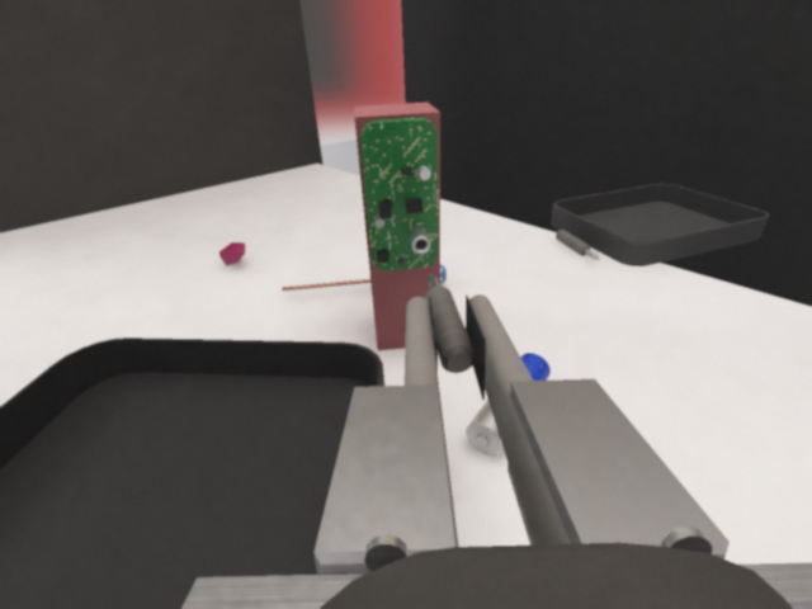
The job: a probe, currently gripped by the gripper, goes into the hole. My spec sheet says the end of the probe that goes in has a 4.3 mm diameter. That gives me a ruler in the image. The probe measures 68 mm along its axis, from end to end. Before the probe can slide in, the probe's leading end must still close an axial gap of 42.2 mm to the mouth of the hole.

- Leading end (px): (430,274)
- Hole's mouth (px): (421,245)
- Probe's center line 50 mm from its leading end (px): (449,333)
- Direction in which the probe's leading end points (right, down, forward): [-0.10, -0.51, 0.85]
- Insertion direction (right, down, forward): [-0.10, -0.51, 0.85]
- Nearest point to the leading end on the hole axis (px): (432,279)
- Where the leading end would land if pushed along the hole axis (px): (419,240)
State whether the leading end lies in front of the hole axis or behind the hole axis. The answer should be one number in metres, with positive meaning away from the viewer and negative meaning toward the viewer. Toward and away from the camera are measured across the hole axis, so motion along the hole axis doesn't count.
-0.003
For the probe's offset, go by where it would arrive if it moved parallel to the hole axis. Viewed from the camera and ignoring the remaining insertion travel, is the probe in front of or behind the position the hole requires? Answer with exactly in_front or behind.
in_front
